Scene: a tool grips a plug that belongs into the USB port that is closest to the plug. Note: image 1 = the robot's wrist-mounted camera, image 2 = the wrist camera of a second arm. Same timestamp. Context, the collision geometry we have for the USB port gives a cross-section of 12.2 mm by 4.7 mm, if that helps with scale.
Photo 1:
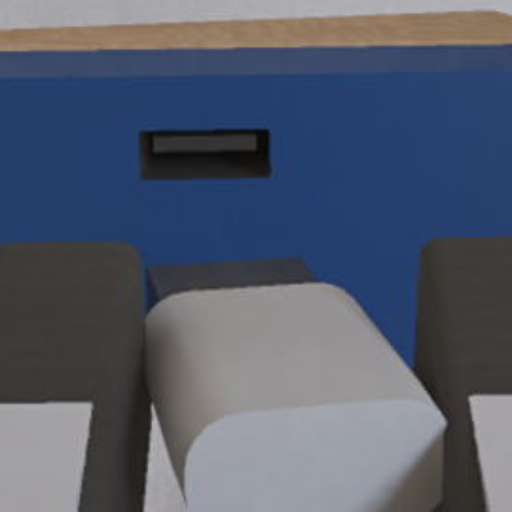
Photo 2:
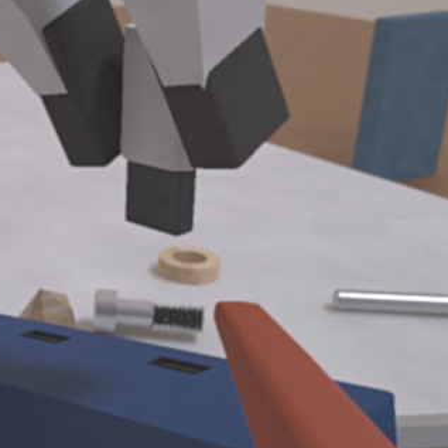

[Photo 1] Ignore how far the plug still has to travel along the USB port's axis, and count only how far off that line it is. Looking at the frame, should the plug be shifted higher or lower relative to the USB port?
Higher
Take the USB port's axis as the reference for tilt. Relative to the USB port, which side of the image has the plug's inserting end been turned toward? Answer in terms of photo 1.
Left
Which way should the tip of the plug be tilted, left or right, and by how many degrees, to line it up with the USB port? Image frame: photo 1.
Right, 11 degrees
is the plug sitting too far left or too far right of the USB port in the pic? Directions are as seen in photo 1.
too far right
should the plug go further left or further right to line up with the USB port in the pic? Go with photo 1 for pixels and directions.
further left
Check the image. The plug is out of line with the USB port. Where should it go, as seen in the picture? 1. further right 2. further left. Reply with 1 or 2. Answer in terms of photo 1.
2
